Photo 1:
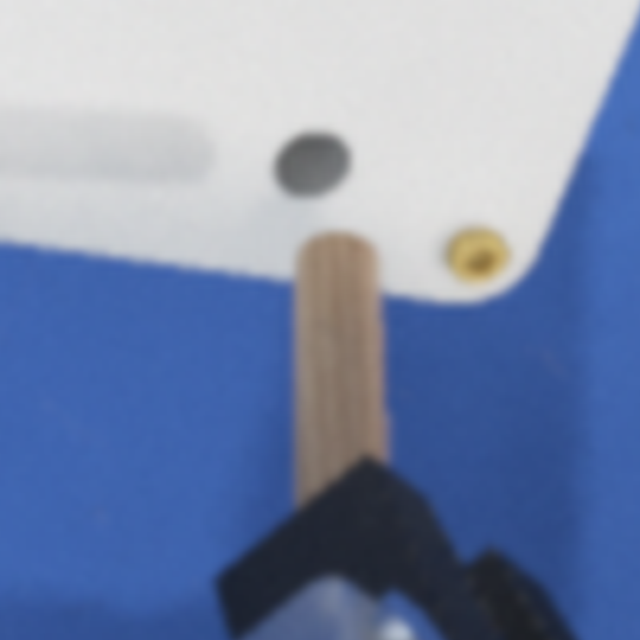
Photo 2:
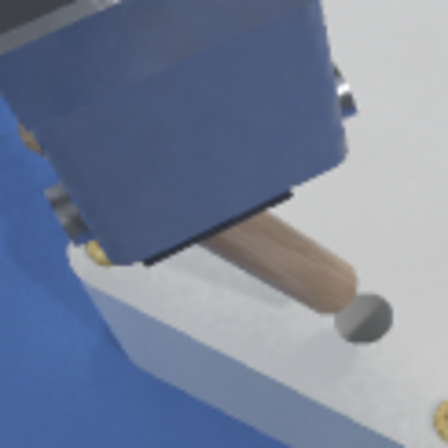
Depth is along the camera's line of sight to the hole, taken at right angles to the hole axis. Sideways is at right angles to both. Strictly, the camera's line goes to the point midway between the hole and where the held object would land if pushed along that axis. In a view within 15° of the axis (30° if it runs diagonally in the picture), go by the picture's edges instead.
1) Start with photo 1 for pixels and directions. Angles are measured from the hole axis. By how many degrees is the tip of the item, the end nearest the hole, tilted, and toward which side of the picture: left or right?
20.2° to the right
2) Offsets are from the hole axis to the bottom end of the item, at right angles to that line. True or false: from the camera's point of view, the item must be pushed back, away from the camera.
False
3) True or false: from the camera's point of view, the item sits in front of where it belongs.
False
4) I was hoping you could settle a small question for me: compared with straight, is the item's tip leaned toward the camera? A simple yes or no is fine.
Yes
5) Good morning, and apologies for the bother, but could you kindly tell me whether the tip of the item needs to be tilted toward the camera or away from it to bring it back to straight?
Away
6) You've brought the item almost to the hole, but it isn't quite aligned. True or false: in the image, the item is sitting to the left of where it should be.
True
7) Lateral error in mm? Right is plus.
-2.1 mm
